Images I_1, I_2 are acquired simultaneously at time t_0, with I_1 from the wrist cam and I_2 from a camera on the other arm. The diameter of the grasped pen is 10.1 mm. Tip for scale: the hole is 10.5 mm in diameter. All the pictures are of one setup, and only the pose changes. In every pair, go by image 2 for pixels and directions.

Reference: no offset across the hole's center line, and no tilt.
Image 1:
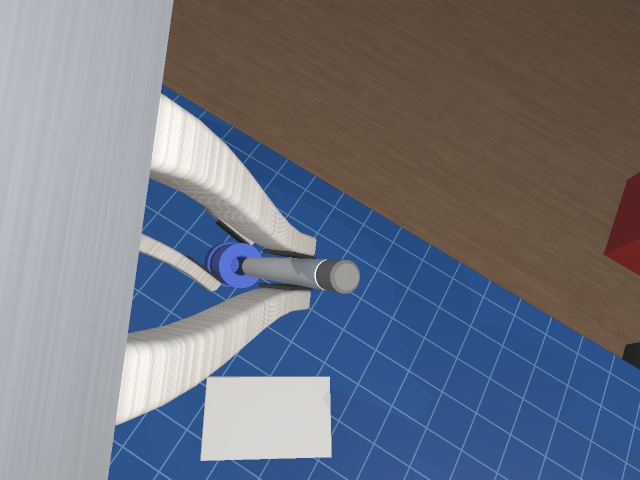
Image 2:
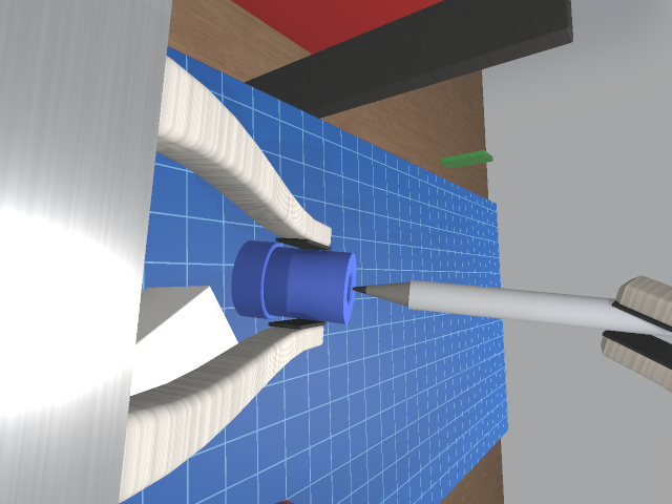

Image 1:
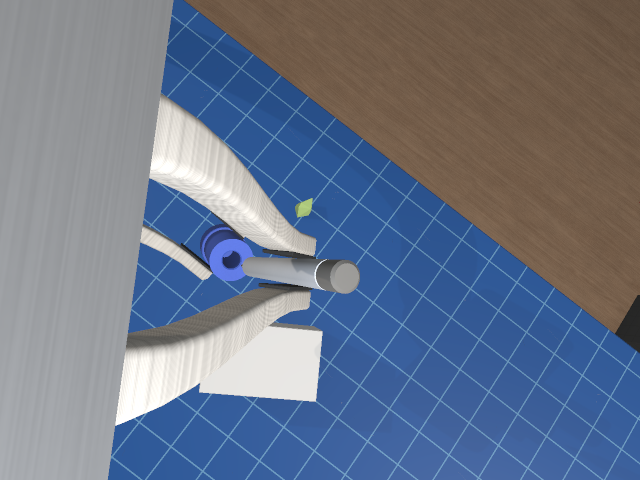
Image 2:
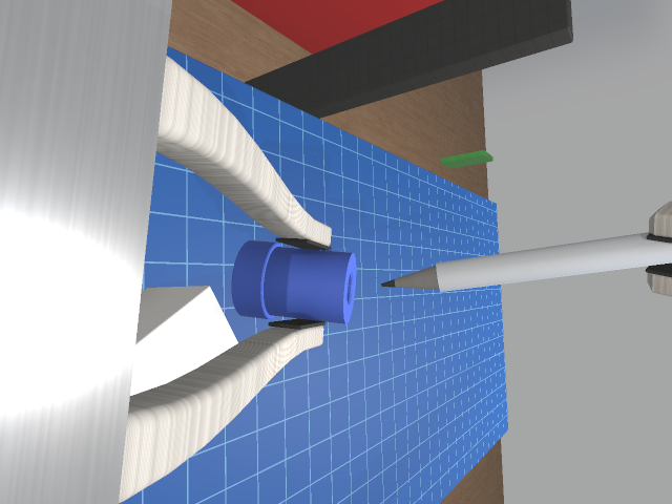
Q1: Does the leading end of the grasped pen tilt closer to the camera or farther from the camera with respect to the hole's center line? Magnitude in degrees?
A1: farther, 7°
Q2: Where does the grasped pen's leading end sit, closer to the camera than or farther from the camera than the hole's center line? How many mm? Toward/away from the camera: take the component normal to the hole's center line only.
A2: farther, 3 mm

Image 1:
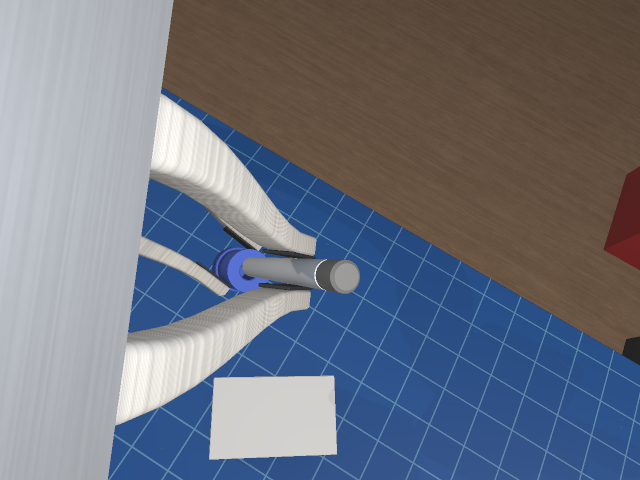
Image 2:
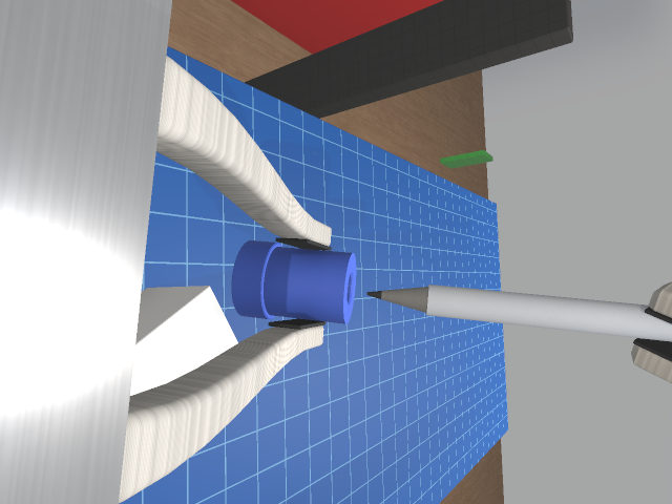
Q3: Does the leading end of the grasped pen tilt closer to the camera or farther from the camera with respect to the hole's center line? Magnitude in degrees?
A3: 0°
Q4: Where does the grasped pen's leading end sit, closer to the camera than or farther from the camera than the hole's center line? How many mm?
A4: closer, 7 mm

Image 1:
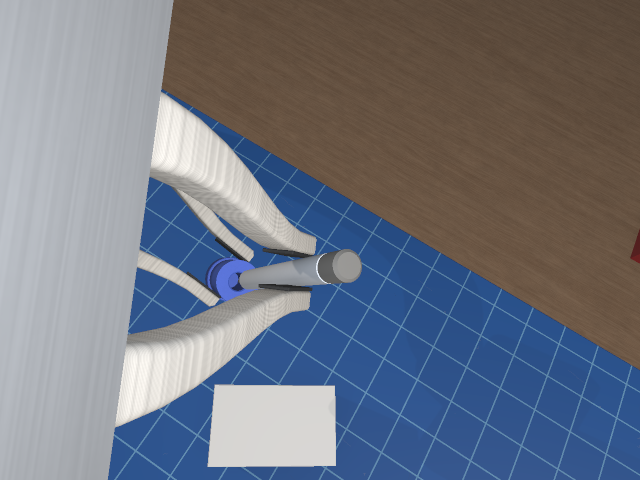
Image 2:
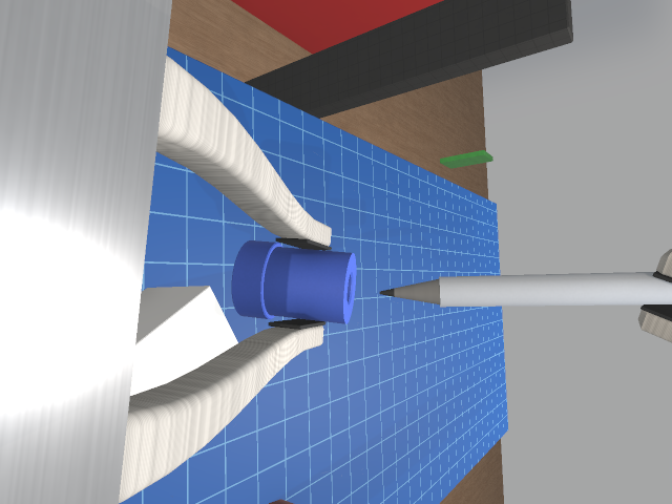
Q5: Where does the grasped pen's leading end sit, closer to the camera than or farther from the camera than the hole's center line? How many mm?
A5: closer, 2 mm

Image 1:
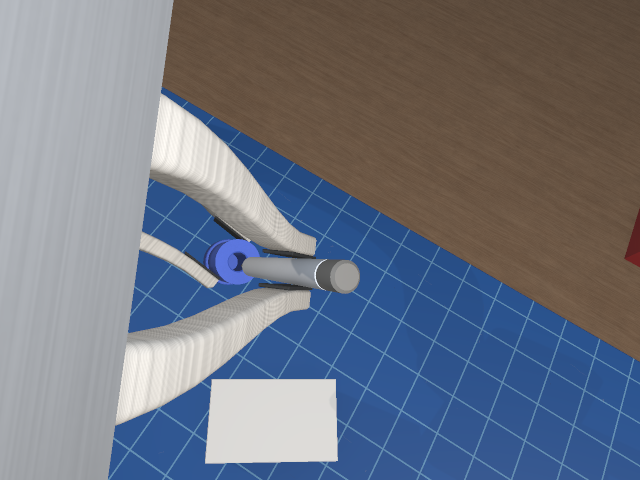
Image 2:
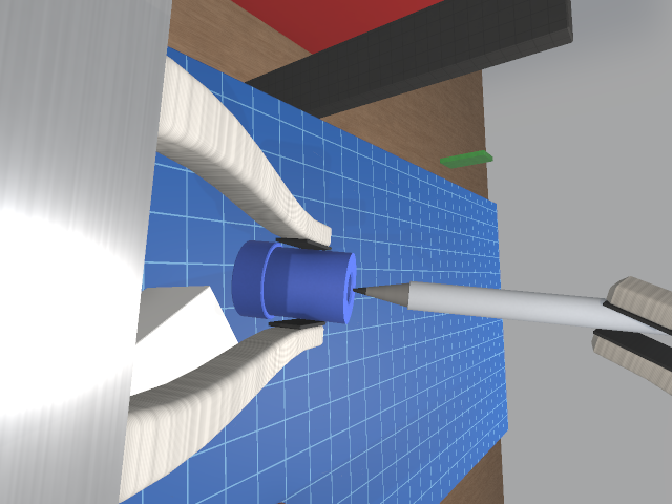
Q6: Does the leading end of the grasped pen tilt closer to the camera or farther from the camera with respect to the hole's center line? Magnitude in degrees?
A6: closer, 2°
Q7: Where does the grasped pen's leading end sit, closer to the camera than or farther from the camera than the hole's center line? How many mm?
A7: farther, 3 mm

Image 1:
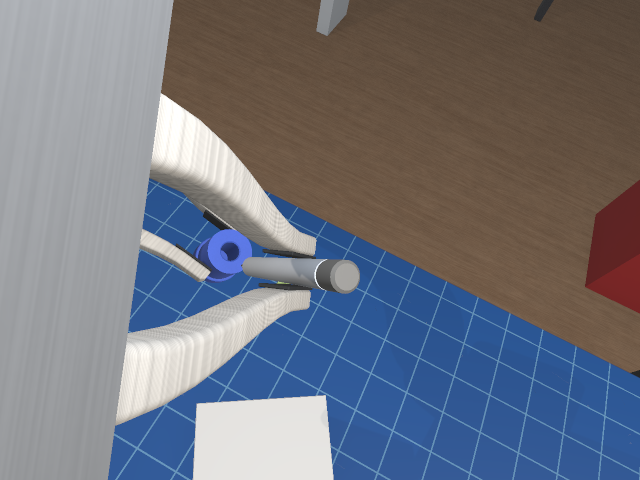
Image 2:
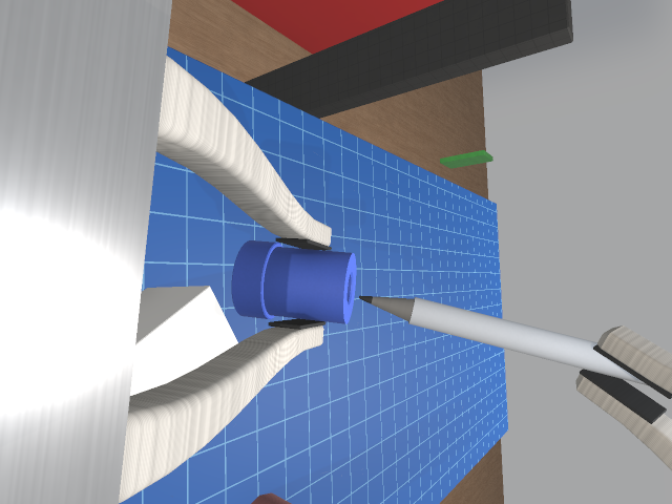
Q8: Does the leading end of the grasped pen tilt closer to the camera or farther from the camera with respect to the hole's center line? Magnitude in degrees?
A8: closer, 4°
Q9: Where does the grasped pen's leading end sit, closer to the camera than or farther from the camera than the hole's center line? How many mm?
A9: farther, 10 mm
